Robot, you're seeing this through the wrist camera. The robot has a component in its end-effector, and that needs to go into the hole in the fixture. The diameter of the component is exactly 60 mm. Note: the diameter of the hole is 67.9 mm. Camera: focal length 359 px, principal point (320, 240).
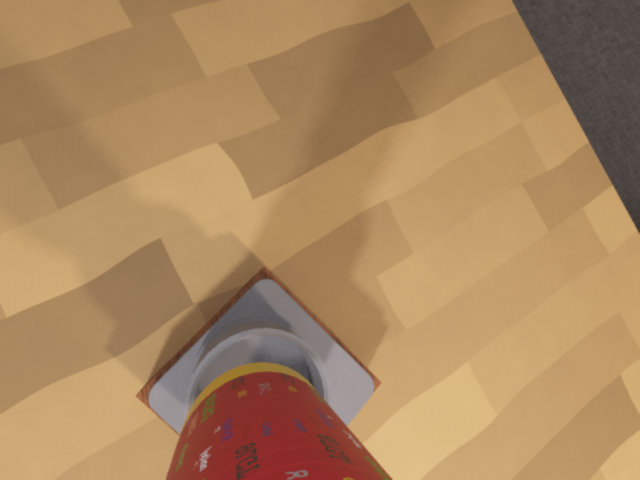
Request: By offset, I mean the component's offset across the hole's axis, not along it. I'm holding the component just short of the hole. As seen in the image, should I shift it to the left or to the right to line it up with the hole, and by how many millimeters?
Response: To the right, 5 mm

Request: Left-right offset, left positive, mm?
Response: 5 mm

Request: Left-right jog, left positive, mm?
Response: -5 mm
